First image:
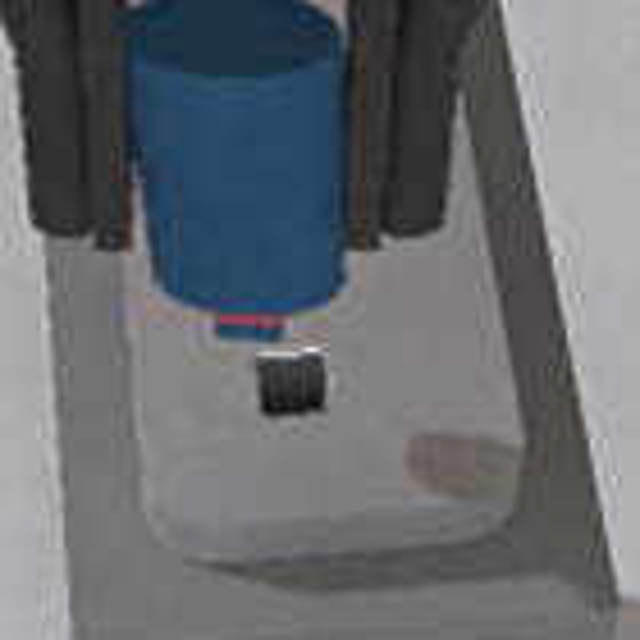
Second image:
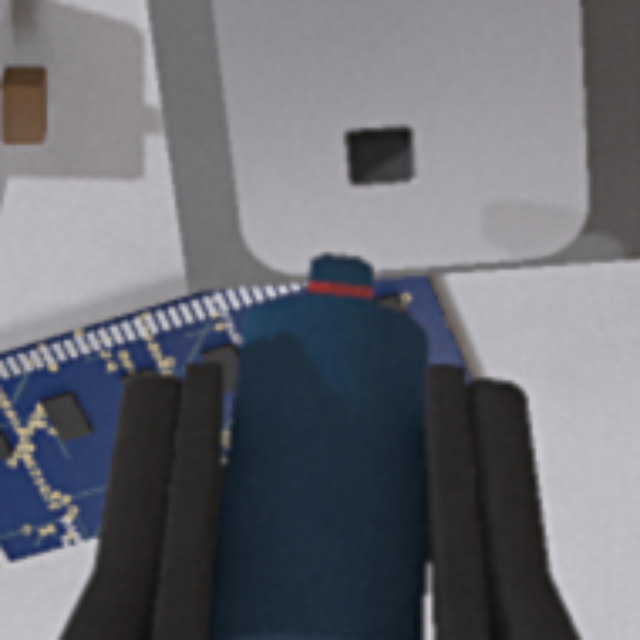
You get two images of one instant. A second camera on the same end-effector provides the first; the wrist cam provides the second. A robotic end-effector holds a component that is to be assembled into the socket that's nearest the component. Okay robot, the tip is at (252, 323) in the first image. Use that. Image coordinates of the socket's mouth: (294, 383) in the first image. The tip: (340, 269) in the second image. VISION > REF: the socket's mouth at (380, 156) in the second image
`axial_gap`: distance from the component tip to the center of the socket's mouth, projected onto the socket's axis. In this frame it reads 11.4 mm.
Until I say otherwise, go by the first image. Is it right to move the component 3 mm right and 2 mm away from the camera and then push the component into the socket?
No. Tilt the component's back end 3° right and 3° away from the camera, pivoting on its tip. Twist it 11° counterclockwise, as seen from its back end. Then make that move, and push it straight in.
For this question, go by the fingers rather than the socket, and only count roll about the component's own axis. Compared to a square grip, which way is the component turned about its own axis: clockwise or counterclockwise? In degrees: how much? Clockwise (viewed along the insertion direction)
5° clockwise
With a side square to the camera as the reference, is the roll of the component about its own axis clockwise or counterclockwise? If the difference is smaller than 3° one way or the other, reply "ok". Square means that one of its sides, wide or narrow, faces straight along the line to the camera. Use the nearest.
clockwise
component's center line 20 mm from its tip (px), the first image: (240, 167)
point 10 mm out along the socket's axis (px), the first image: (297, 309)
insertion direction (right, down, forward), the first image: [-0.01, 0.60, 0.80]
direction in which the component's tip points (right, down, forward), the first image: [0.04, 0.55, 0.83]
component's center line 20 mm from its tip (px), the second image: (326, 479)
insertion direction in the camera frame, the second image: [-0.01, -0.42, 0.91]
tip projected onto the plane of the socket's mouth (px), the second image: (339, 177)
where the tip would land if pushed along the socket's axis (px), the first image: (250, 407)
